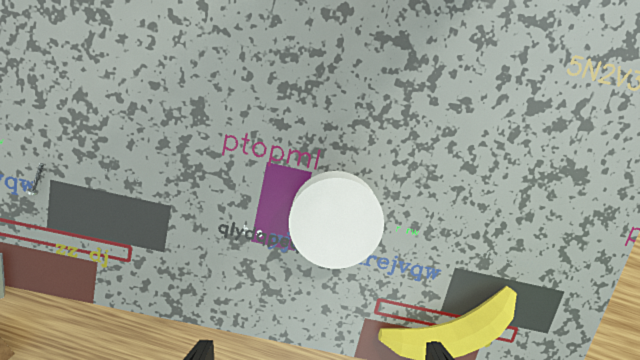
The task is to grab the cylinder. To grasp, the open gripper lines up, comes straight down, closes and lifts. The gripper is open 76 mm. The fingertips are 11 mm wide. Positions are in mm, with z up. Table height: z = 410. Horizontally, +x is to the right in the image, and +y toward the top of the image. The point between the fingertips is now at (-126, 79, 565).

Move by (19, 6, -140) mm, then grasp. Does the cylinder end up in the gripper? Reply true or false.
false
